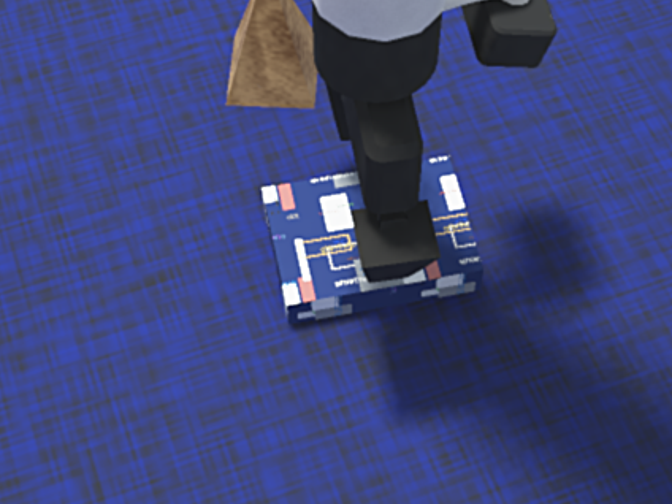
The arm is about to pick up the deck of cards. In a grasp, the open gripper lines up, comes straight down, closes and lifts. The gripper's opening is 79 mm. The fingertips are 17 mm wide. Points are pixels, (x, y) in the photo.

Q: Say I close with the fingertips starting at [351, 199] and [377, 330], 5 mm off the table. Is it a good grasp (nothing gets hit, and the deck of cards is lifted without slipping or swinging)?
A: No
